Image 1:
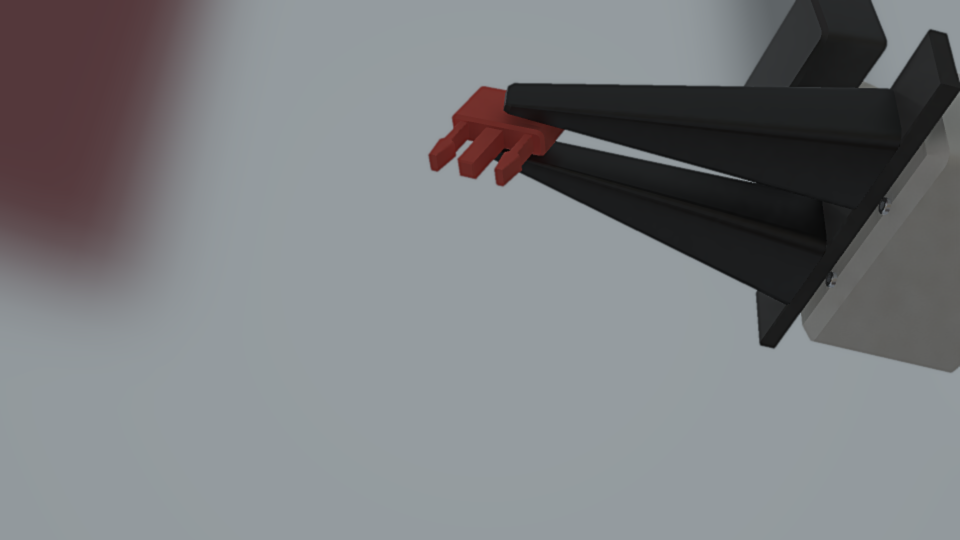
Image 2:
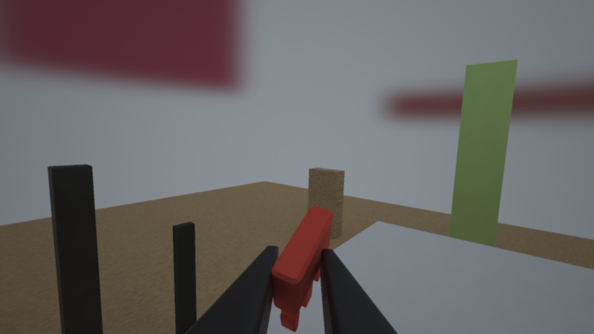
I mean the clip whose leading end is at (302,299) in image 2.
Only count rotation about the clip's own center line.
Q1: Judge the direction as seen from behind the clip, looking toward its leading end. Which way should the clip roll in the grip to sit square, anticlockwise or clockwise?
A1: Anticlockwise
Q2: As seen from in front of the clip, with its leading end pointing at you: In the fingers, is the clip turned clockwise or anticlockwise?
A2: Anticlockwise
